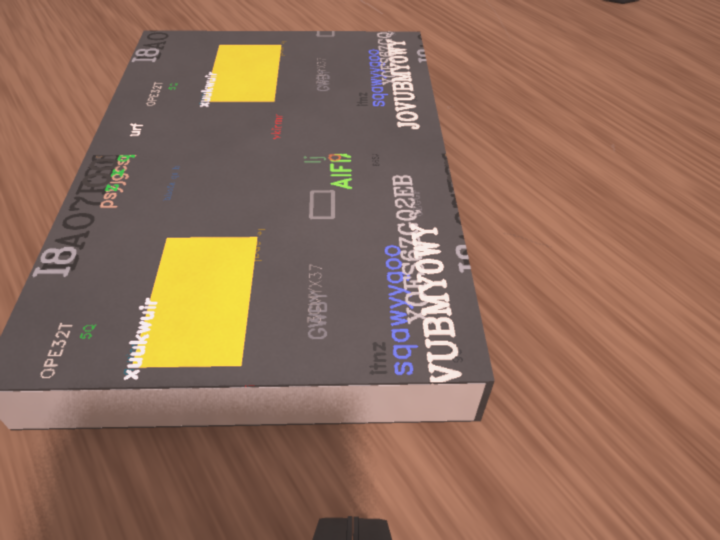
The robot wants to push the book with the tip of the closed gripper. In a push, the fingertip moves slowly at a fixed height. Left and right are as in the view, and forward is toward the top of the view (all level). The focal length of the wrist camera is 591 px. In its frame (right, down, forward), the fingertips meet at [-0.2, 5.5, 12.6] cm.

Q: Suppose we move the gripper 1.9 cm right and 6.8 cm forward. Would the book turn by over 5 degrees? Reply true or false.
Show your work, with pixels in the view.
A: The push goes from [352, 527] to [419, 287].
In the view, it goes mostly up.
The center of mass is at [270, 177]. Projected to the push's height, it's at [269, 165].
The push's line passes right of the center of mass.
Pushing up, right of the center of mass, turns it counterclockwise.
Answer: true

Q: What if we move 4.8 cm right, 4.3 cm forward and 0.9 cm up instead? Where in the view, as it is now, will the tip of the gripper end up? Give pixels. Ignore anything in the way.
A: [545, 339]

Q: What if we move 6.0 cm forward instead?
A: [354, 309]

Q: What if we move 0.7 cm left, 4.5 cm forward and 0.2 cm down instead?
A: [329, 357]

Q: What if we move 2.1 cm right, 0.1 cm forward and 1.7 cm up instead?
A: [464, 490]
